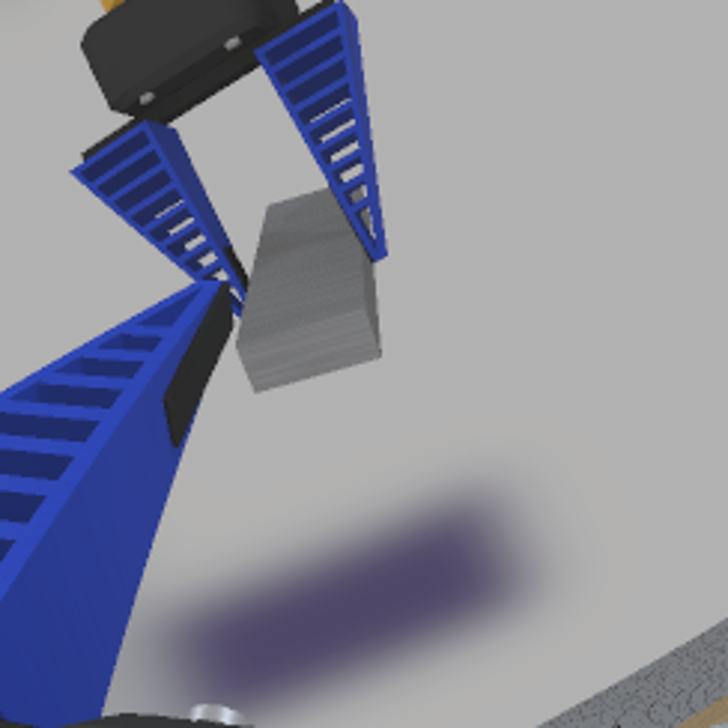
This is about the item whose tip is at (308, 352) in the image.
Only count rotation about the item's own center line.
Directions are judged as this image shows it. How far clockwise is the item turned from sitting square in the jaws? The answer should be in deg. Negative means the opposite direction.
14
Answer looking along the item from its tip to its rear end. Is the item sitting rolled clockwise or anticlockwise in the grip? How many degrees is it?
Clockwise, 14°
